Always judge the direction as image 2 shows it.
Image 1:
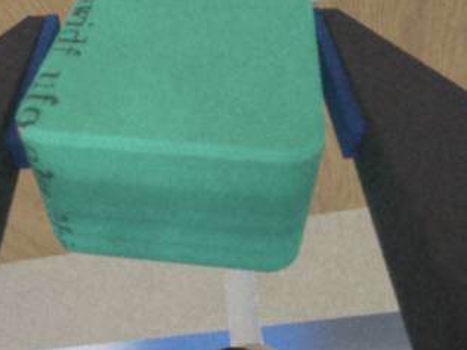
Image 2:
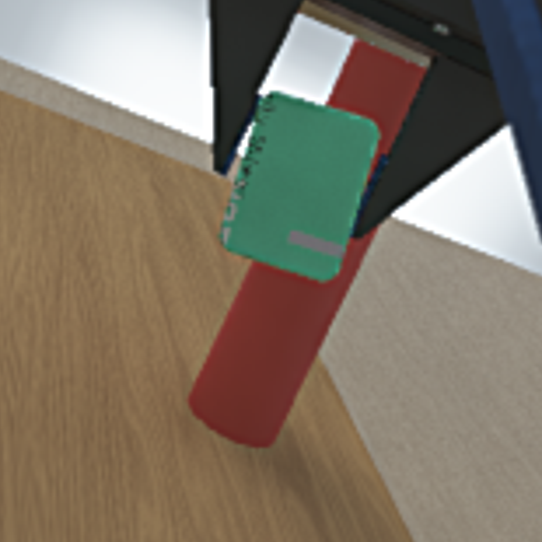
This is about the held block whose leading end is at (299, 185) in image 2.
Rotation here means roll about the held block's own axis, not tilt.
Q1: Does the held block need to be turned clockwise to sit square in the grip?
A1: Yes
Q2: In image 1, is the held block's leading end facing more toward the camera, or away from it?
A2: Away
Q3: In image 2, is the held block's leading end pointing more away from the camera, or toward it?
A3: Toward
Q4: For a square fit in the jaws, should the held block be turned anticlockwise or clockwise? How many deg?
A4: 8.3 degrees clockwise
